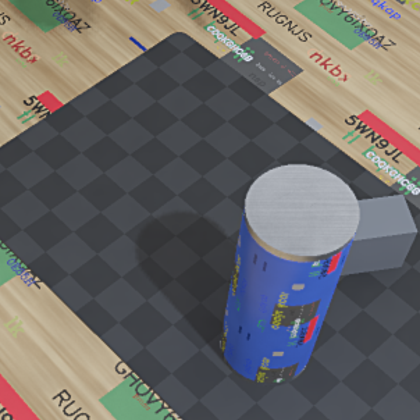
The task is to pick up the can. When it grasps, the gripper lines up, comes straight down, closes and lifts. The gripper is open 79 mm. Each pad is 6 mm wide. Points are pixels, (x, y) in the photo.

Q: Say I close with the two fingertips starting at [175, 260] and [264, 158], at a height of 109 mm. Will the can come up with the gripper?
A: No
